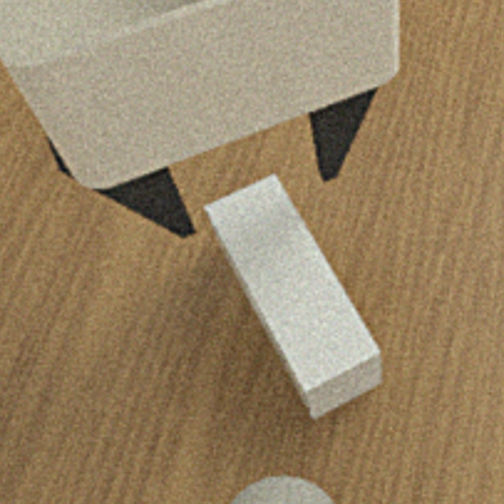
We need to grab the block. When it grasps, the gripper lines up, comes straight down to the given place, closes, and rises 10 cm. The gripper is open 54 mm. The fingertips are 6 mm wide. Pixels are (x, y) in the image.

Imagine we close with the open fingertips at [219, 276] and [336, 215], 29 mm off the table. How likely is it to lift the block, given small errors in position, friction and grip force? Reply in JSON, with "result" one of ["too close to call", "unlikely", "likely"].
{"result": "likely"}
